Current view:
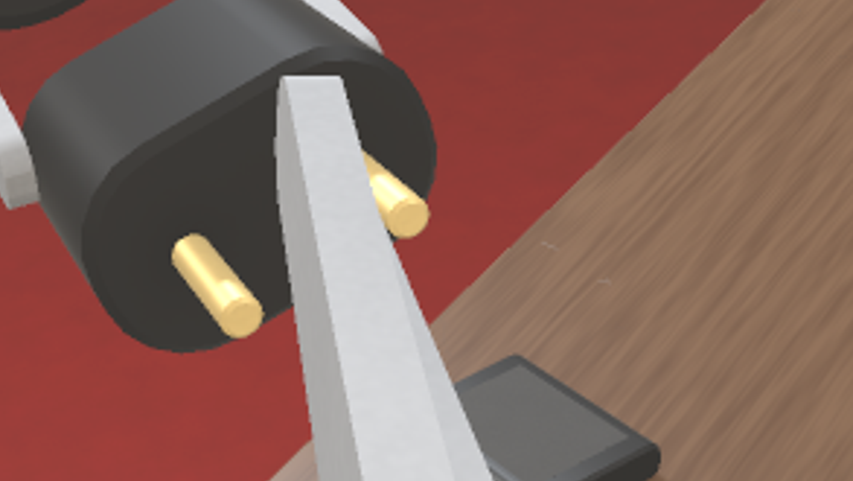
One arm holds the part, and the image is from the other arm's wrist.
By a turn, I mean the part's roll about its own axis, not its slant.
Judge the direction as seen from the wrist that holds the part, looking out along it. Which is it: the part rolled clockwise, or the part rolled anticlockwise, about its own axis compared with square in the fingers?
Clockwise
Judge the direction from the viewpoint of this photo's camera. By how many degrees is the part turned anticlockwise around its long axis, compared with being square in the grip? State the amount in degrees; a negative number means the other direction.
15
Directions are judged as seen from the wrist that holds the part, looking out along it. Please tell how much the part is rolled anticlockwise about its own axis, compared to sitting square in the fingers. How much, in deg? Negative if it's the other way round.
-15
